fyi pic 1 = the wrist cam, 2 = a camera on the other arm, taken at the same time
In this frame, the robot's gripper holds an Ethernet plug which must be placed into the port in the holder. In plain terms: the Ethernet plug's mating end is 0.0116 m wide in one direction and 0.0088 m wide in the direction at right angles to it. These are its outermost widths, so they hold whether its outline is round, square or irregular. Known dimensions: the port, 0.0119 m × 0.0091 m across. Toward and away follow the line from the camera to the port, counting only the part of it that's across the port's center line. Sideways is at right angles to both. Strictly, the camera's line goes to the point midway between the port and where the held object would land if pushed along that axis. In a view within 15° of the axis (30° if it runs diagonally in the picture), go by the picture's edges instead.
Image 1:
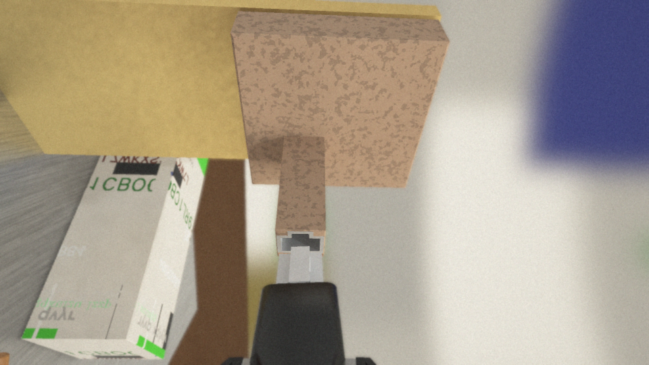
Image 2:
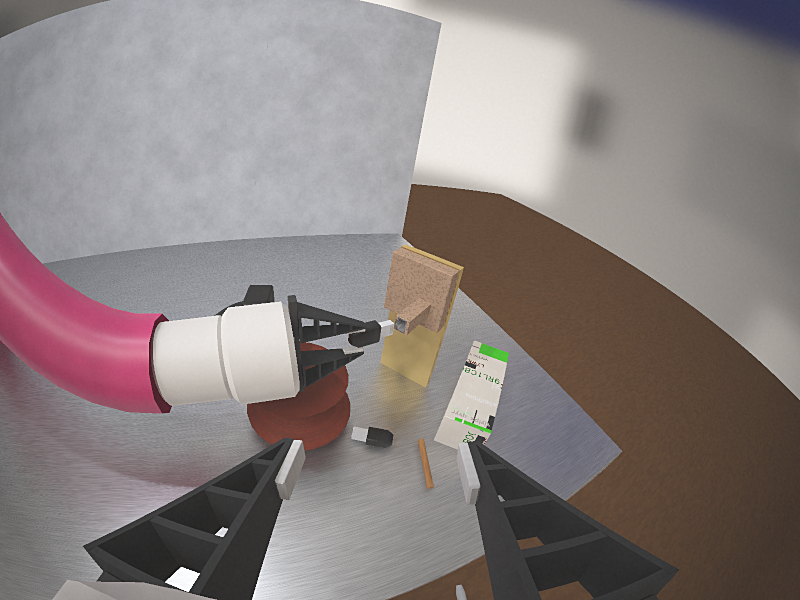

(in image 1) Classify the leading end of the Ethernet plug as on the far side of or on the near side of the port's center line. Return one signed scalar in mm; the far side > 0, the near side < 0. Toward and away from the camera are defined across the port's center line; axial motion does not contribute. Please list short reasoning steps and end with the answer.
Image 1: leading end at [301, 262], port at [300, 244]
Image 2: leading end at [391, 327], port at [401, 325]
Let g be the gap along the axis, d the offset away from image 1's camera, and s the offset to the right in image 1
s ≈ 0.4 mm
In image 1 it looks 4.9 mm out along the axis: 0.83 g + 0.56 d = 4.9
In image 2 it looks -4.3 mm across the axis (down is positive): 0.87 d - 0.49 s = -4.3
Solving: g = 9.1 mm, d = -4.7 mm
=> -4.7

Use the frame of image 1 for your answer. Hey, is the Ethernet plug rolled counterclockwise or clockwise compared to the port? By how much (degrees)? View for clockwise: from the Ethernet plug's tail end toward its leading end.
3° counterclockwise

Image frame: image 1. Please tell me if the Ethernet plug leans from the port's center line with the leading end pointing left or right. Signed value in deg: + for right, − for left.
0

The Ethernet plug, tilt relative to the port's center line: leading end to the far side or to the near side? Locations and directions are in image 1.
far side
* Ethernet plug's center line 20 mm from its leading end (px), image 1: [299, 315]
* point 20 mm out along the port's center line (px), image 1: [297, 307]
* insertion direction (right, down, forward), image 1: [-0.01, -0.73, 0.69]
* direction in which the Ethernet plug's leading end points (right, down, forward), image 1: [-0.04, -0.41, 0.91]
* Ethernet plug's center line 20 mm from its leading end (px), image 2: [372, 332]
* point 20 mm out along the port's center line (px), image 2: [389, 335]
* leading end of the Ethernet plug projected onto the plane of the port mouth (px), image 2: [397, 322]
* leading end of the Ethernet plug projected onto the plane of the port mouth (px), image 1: [302, 235]

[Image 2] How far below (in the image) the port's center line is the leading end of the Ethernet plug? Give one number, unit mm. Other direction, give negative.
-4.3

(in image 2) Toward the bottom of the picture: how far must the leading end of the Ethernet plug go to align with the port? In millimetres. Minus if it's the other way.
4.3

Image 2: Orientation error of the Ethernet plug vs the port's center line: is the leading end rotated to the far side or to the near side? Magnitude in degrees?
11° to the near side
